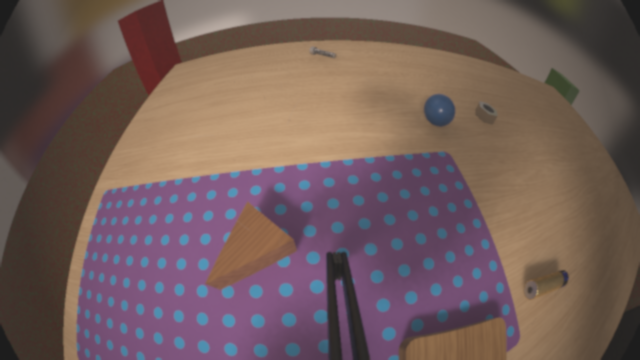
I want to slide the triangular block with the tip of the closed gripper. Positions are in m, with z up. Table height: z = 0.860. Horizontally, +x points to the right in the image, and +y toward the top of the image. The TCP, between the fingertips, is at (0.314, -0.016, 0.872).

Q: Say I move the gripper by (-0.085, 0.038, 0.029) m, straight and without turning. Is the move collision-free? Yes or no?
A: No

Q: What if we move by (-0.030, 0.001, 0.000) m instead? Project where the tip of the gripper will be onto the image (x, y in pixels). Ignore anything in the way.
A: (290, 258)
